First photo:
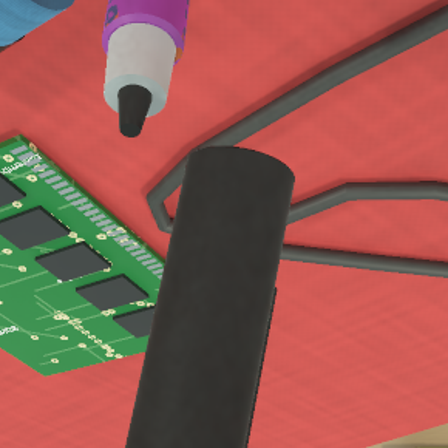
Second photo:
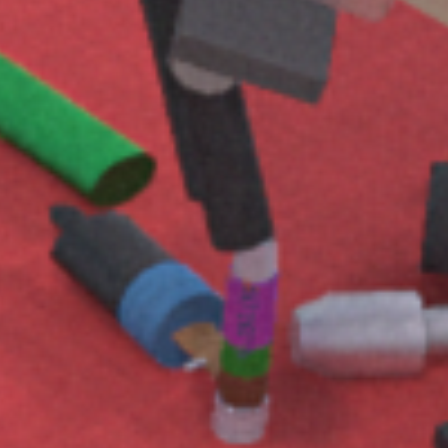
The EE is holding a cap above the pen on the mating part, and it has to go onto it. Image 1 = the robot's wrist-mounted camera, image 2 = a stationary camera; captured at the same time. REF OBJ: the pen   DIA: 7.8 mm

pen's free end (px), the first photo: (130, 130)
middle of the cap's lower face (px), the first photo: (241, 168)
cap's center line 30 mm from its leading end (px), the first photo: (186, 439)
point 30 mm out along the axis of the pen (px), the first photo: (93, 376)
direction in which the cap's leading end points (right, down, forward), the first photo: [0.20, -0.95, 0.23]
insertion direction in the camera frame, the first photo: [0.10, -0.86, 0.51]
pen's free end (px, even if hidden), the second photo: (258, 214)
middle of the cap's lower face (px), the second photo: (243, 238)
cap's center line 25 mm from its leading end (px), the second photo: (214, 113)
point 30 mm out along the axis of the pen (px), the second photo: (272, 73)
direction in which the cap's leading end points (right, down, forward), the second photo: [0.22, 0.89, 0.40]
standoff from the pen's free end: 2.5 mm
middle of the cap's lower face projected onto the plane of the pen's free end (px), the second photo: (242, 250)
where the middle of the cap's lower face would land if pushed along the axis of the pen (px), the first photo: (242, 150)

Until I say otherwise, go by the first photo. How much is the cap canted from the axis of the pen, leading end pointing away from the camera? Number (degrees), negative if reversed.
-17

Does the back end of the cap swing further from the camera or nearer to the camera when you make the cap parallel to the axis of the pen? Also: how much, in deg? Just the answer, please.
nearer, 17°

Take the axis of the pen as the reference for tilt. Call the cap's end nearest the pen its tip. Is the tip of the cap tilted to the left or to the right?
The tip is tilted to the right.

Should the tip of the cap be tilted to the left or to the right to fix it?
The tip should be tilted to the left.

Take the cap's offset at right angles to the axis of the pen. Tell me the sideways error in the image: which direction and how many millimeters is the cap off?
Right, 12.5 mm

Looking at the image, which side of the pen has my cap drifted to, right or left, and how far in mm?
Right, 12.5 mm

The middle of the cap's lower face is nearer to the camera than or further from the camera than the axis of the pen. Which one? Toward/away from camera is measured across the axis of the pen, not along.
further

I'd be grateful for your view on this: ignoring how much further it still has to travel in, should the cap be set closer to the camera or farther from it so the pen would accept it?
closer

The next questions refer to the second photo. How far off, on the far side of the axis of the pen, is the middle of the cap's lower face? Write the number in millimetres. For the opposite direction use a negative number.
-12.3
